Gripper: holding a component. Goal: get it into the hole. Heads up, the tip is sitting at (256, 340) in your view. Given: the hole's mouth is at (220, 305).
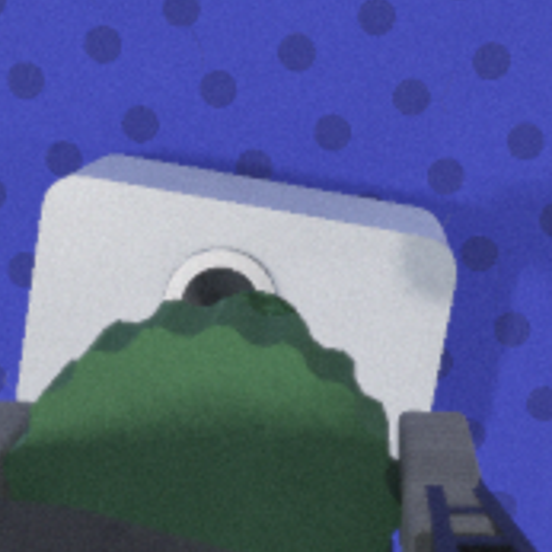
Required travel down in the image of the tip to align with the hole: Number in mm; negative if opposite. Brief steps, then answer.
Tip at (256, 340), hole at (220, 305)
Gap along the axis ≈ 89.5 mm
Pushed straight in, it lands at (283, 257)
Its miss has a component of 48.6 px up in the image
Scale that way ≈ 3.92 px/mm
Offset = 48.6 / 3.92 = 12.4 mm
=> 12.4
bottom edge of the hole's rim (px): (221, 344)
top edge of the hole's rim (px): (220, 266)
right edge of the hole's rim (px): (260, 306)
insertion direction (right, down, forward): [0.03, -0.19, 0.98]
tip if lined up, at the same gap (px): (173, 404)
